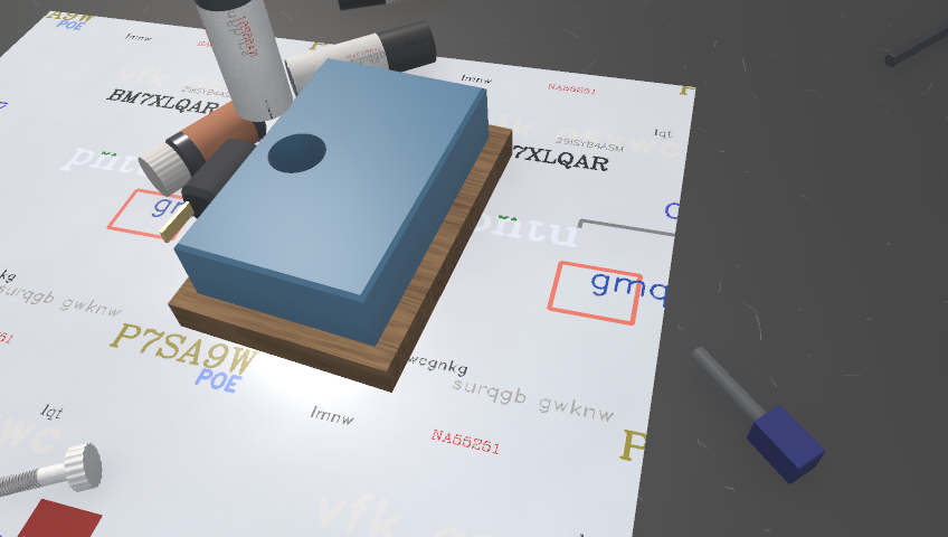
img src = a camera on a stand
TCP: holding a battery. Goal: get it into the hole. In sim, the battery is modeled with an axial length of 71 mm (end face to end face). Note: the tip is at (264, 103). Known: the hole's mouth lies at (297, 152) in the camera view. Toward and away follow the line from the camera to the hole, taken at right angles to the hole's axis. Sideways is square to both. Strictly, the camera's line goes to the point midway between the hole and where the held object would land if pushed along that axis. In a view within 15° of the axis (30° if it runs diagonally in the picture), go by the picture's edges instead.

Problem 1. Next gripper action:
Shift the battery 5.8 mm to the right and 13.1 mm nearer to the camera. Then push it straight in.
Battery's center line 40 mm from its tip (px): (231, 6)
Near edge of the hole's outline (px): (303, 171)
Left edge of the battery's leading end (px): (236, 111)
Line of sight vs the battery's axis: 53 degrees
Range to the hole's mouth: 29.6 cm
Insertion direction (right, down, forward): [0.05, 0.63, 0.77]
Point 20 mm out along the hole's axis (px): (283, 110)
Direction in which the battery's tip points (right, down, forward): [0.05, 0.62, 0.79]

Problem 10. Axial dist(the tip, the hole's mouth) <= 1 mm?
No
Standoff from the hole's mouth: 15.4 mm
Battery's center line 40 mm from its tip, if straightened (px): (232, 5)
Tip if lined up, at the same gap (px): (287, 120)
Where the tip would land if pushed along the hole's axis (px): (275, 135)
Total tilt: 1 degree
